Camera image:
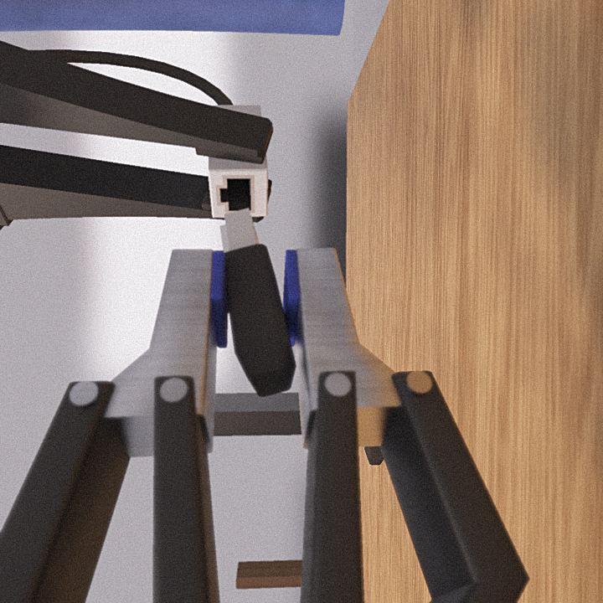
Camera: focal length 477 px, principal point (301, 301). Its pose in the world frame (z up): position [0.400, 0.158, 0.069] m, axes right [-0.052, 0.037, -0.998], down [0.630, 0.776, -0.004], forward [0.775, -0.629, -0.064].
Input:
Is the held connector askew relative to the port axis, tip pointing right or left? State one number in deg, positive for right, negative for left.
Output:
-5.0
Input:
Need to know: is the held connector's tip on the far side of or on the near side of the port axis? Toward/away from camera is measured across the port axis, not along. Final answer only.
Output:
near side
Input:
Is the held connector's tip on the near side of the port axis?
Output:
yes
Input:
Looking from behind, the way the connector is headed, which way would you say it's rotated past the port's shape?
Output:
Counterclockwise.
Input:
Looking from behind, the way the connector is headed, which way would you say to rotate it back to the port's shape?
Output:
Clockwise.
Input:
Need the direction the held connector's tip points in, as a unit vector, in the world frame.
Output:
[0.00, -0.99, 0.17]
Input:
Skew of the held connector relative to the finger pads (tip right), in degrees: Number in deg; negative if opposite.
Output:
-7.5
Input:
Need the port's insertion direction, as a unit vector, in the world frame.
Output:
[0.00, -1.00, 0.08]
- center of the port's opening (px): (239, 195)
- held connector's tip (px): (241, 226)
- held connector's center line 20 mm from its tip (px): (252, 281)
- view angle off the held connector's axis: 42.0 degrees
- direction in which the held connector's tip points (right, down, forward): [-0.20, -0.76, 0.61]
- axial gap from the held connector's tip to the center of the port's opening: 15.8 mm
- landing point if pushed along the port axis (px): (239, 189)
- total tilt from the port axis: 5.0 degrees
